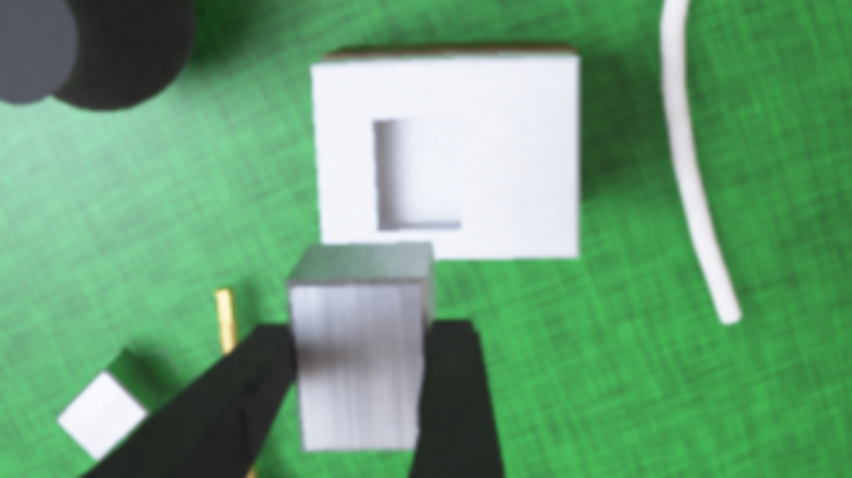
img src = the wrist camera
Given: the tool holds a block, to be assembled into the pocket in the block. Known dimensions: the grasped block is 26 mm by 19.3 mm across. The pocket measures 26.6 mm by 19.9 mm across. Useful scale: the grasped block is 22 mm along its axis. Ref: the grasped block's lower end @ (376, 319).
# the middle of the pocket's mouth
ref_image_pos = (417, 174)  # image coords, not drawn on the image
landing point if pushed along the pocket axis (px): (411, 214)
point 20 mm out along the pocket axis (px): (410, 192)
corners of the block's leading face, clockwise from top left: (316, 247), (428, 244), (434, 389), (327, 390)
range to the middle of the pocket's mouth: 23.0 cm

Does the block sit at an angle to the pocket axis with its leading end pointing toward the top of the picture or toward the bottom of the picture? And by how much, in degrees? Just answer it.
0°
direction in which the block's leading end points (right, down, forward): [0.03, -0.37, 0.93]
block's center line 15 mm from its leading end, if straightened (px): (365, 352)

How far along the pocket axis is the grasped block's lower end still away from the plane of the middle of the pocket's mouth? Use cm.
Can't tell exactly from nearly end-on: about 6.8 to 9.2 cm. A side view would help.

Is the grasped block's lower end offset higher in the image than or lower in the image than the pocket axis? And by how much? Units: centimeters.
0.9 cm lower

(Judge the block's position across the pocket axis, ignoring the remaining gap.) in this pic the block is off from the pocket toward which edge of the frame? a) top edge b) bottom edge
b
